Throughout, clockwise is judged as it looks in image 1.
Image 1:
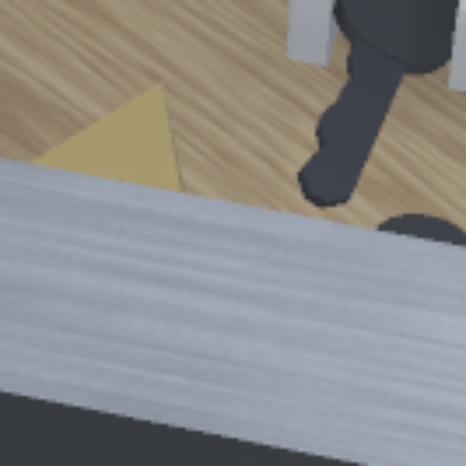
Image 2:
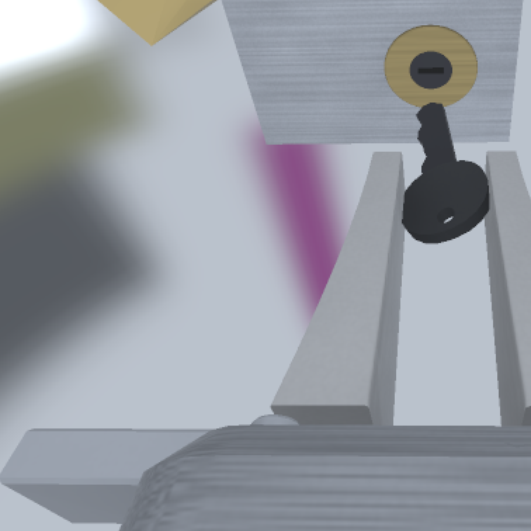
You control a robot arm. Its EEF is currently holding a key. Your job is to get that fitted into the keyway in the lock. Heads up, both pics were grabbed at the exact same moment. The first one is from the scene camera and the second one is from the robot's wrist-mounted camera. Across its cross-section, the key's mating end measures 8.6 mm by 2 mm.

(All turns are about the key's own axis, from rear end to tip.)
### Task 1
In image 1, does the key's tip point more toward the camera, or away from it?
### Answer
toward
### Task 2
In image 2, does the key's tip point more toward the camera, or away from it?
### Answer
away
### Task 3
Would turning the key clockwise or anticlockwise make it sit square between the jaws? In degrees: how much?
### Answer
anticlockwise, 23°
